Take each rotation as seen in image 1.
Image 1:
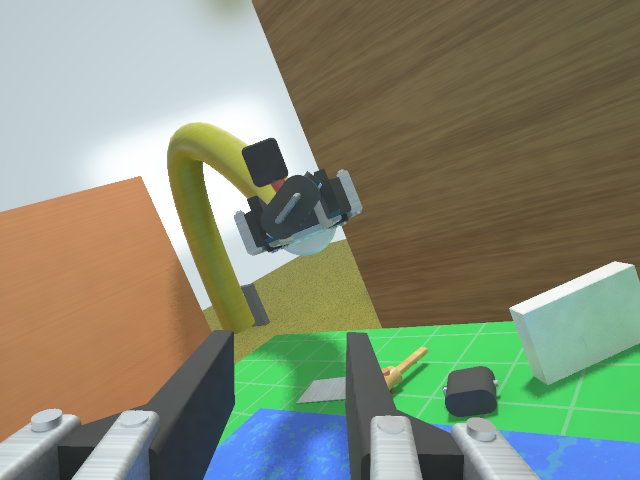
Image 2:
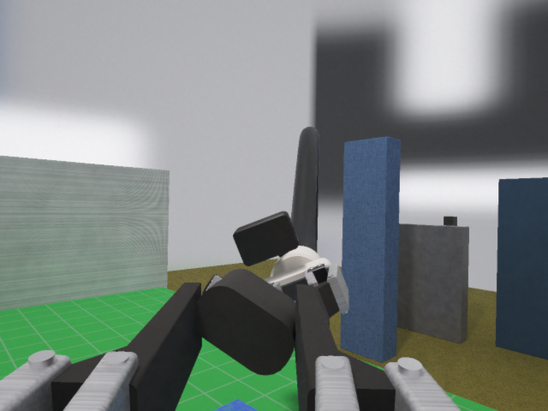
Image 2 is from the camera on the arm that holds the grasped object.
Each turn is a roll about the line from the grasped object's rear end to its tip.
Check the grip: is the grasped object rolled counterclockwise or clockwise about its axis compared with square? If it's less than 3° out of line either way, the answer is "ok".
counterclockwise
